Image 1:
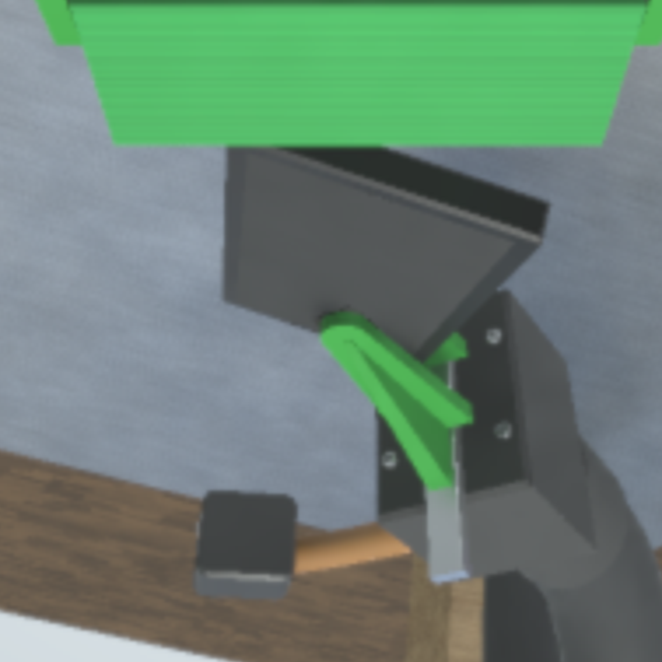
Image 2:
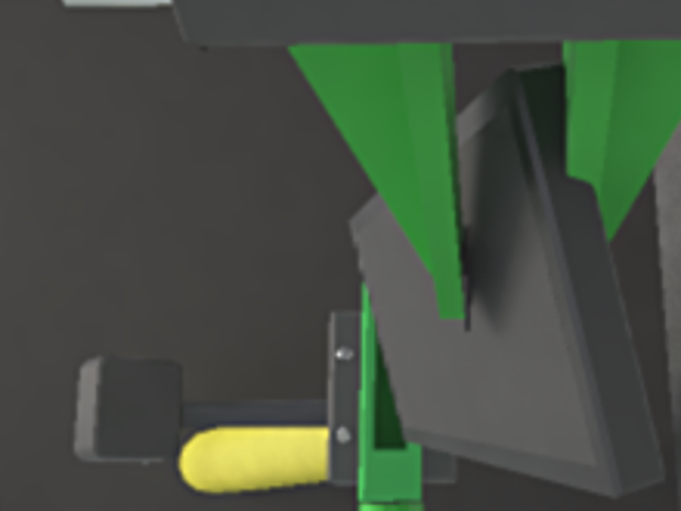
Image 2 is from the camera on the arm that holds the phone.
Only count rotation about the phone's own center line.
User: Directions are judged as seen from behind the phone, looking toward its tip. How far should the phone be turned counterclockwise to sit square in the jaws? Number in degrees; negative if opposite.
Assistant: -14
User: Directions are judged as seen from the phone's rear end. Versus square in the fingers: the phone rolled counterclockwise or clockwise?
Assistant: Counterclockwise
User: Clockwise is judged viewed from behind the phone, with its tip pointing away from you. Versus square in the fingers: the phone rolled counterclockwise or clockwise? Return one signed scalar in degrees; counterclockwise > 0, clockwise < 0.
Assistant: 14
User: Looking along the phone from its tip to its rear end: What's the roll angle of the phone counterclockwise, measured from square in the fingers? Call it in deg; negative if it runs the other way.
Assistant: -14
